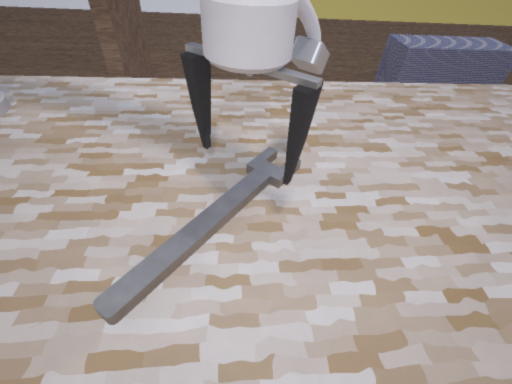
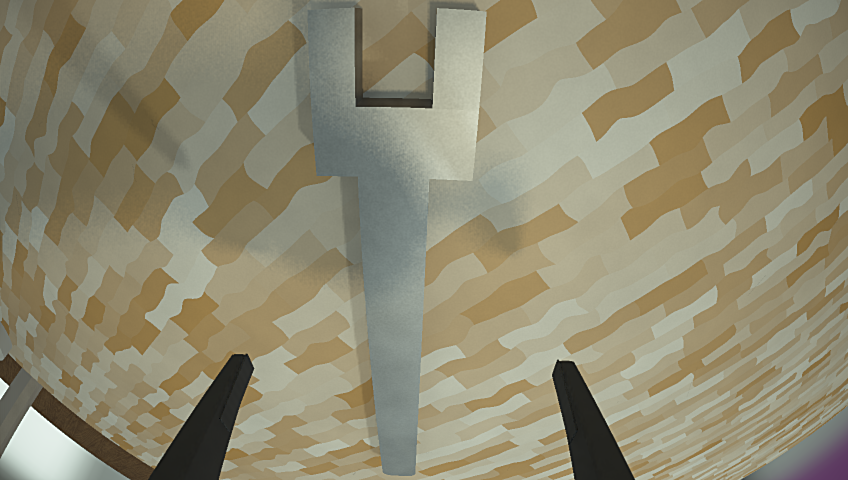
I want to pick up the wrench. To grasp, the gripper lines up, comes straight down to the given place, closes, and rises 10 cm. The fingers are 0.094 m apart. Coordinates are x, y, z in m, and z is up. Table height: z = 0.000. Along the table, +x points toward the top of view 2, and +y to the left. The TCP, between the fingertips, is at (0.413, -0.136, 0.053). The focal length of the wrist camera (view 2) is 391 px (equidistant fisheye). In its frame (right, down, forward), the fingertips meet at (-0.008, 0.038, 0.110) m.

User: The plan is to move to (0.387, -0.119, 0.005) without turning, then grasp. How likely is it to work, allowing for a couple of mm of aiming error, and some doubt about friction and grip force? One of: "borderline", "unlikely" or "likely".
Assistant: likely
